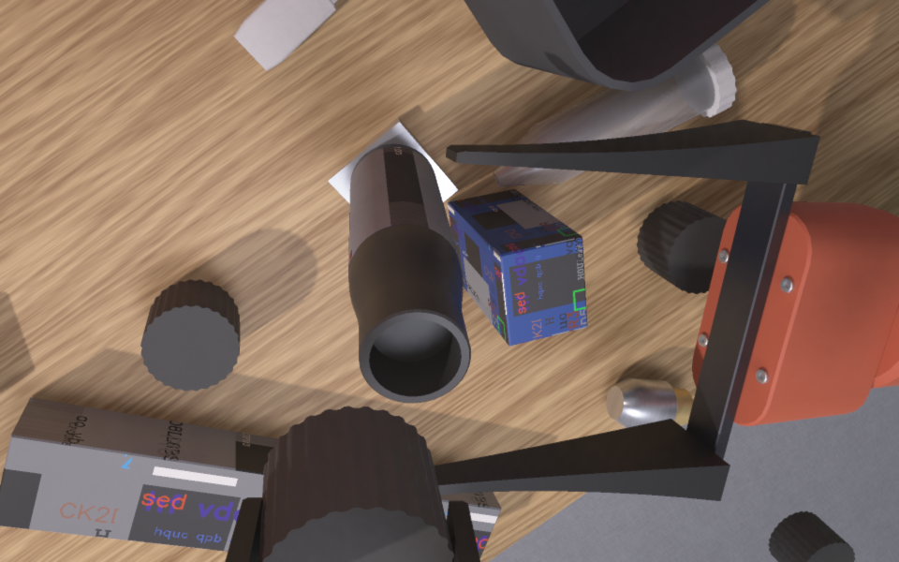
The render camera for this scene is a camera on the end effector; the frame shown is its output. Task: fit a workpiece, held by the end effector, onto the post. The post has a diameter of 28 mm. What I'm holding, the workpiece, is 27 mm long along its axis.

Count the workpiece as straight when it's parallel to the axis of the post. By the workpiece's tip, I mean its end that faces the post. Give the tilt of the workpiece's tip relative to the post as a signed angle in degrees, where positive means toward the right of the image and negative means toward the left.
-4°
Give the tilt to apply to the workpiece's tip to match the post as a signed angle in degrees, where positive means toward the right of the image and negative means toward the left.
+4°
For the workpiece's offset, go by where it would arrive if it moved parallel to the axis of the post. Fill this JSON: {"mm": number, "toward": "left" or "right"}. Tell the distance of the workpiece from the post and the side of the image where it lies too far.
{"mm": 16, "toward": "left"}
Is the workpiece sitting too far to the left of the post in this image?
Yes
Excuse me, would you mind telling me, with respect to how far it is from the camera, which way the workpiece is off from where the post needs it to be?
Too far from the camera
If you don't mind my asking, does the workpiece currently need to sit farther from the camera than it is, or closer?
closer
